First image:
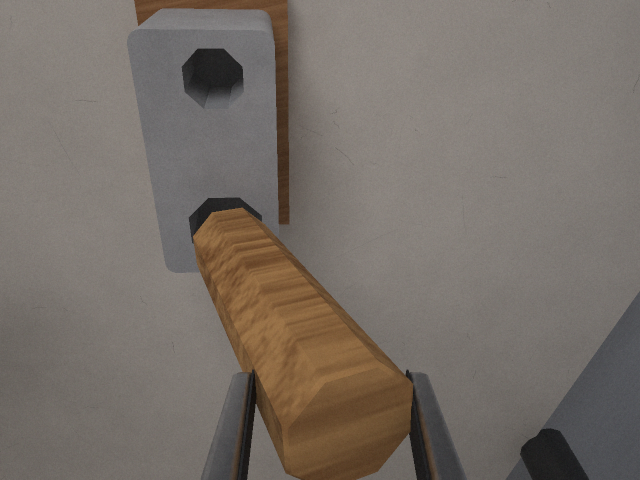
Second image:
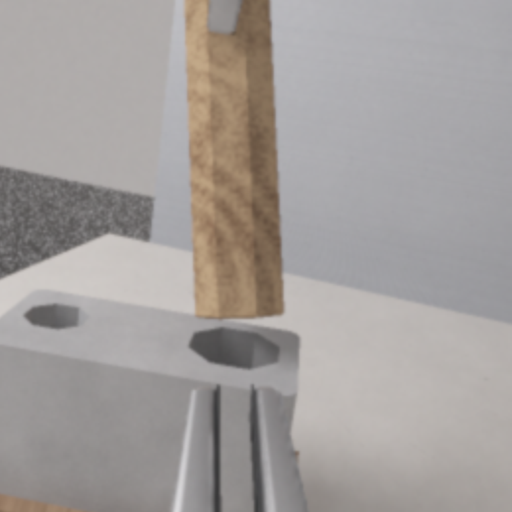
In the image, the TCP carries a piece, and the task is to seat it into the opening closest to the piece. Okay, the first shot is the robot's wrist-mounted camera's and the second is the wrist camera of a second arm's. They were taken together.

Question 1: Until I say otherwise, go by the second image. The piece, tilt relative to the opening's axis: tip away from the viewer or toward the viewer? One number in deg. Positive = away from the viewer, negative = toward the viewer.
-16.8

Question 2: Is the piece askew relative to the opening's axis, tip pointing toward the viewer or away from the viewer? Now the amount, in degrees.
toward, 16.8 deg

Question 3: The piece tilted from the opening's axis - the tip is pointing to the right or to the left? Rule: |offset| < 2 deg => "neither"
right

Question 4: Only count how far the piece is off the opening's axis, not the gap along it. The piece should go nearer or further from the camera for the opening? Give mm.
Nearer, 2.9 mm.

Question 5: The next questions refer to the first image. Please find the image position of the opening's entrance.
(226, 229)

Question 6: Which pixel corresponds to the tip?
(230, 243)

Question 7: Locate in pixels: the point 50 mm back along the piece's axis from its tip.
(256, 281)

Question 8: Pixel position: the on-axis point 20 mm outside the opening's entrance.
(224, 249)

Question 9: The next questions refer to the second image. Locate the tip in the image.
(240, 315)

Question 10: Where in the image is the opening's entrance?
(234, 346)

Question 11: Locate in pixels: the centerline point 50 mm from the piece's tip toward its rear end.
(236, 199)

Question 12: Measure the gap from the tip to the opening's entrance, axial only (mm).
13.6 mm

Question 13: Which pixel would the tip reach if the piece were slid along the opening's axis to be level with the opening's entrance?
(236, 344)

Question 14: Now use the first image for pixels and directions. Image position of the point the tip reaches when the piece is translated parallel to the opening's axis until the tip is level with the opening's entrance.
(232, 230)
